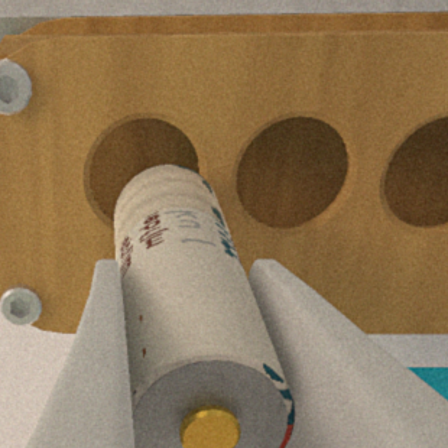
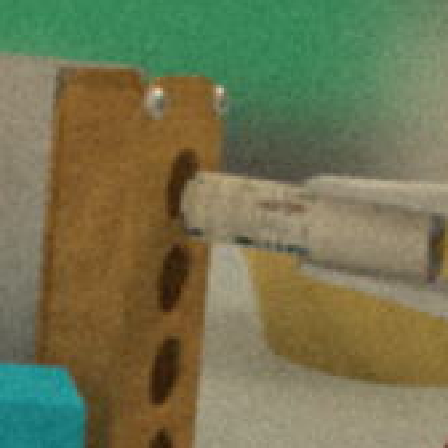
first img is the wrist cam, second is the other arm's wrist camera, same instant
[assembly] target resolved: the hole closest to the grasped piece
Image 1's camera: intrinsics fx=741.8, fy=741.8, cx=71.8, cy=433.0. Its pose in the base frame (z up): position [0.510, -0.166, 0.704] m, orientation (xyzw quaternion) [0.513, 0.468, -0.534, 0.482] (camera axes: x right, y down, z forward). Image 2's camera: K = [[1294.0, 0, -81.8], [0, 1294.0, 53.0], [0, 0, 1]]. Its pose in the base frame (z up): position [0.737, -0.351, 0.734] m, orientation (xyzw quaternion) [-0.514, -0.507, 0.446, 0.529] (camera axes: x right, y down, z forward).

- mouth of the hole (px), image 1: [144, 177]
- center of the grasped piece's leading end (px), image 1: [165, 216]
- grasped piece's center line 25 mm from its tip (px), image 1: [182, 296]
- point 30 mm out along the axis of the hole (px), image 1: [158, 264]
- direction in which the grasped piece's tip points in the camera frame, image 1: [0.03, -0.59, 0.81]
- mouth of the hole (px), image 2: [184, 186]
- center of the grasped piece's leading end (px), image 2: [193, 204]
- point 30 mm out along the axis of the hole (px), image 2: [320, 208]
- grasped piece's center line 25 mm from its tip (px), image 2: [309, 223]
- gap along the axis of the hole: 4.3 mm
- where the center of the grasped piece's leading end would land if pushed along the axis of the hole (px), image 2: [175, 201]
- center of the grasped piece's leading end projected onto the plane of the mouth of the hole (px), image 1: [163, 206]

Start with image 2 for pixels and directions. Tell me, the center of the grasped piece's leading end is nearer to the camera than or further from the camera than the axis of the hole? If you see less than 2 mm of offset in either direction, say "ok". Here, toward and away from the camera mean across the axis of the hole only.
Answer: nearer

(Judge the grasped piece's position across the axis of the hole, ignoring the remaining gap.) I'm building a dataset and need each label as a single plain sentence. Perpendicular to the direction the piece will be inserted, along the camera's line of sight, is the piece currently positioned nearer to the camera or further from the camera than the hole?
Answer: It is positioned nearer to the camera.
